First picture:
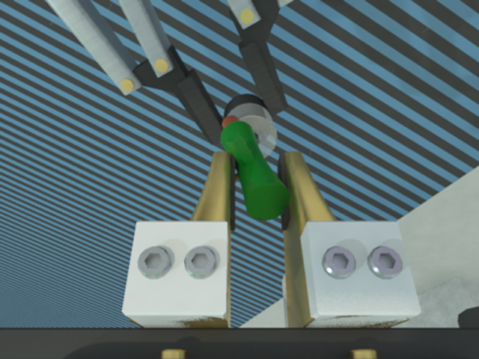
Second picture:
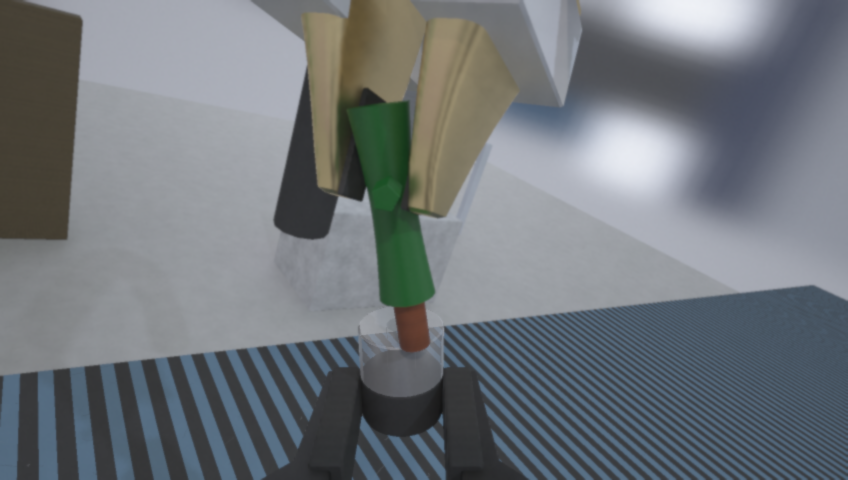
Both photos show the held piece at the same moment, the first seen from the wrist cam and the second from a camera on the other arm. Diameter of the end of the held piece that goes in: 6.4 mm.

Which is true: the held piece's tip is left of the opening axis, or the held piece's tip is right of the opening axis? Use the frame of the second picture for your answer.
Right

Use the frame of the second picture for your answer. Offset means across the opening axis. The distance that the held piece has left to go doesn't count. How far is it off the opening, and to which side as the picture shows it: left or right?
3 mm to the right

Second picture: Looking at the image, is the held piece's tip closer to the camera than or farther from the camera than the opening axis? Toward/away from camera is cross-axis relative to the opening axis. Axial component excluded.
Closer

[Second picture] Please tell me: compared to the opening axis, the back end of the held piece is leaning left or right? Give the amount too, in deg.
Left, 7°

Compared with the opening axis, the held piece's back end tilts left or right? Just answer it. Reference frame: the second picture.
Left

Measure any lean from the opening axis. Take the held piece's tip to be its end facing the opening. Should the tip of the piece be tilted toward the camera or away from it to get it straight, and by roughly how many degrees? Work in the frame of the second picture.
Away from the camera, 3°

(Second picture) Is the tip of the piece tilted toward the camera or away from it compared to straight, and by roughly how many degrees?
Toward the camera, 3°
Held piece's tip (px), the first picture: (230, 123)
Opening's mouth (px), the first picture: (251, 140)
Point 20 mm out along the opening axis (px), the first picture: (257, 168)
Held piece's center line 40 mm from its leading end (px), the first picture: (259, 183)
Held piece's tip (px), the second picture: (415, 344)
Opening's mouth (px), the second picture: (401, 324)
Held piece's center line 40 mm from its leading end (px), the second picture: (385, 151)
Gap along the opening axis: 1 mm
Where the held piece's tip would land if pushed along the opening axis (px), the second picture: (415, 350)
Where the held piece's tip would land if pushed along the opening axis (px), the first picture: (230, 121)
